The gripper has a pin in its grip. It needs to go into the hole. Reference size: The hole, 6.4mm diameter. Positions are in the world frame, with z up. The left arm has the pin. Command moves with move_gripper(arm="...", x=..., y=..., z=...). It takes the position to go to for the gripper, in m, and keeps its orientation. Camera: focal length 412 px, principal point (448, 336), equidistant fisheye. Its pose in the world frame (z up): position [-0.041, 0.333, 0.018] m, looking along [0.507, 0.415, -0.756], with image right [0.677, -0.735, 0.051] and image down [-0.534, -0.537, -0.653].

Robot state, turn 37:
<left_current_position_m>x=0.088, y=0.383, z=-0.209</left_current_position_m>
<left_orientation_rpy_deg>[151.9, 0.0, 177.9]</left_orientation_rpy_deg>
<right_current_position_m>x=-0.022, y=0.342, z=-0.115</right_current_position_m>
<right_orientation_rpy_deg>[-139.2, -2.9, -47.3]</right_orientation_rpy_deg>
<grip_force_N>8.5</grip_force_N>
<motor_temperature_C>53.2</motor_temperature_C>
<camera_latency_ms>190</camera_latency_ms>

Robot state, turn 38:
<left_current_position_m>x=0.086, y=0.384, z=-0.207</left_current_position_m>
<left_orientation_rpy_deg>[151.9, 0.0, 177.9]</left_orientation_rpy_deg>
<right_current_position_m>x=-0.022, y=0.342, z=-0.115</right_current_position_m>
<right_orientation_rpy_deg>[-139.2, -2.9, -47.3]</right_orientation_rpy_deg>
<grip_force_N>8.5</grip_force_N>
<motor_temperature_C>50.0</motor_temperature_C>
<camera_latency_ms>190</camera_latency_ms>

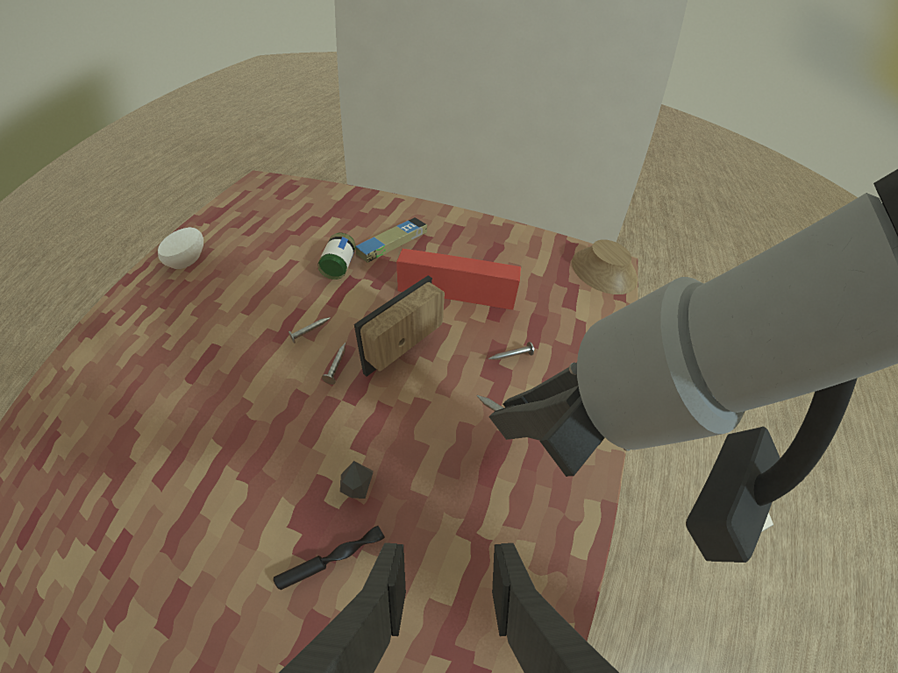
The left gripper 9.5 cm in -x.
move_gripper(arm="left", x=-0.009, y=0.384, z=-0.207)
